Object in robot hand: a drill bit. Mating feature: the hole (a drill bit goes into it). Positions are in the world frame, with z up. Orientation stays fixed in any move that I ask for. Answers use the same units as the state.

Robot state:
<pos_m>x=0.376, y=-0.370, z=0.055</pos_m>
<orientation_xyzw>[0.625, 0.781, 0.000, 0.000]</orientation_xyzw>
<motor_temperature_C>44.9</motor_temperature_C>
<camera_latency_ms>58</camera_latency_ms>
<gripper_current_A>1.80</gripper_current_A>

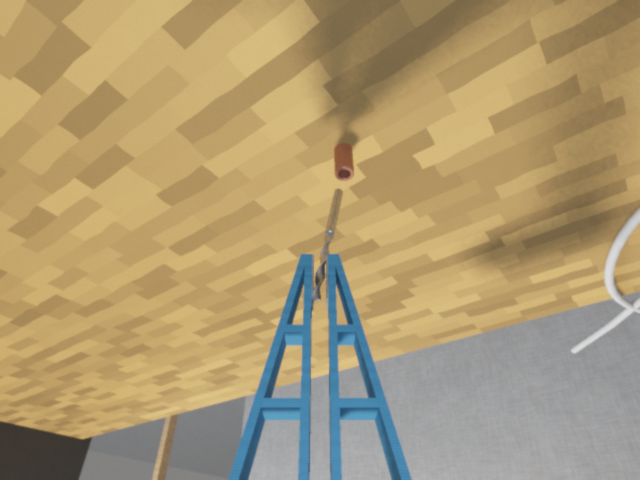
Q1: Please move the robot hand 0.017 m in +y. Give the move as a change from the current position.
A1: x=0.000, y=0.017, z=0.000
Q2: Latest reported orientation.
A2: [0.625, 0.781, 0.000, 0.000]
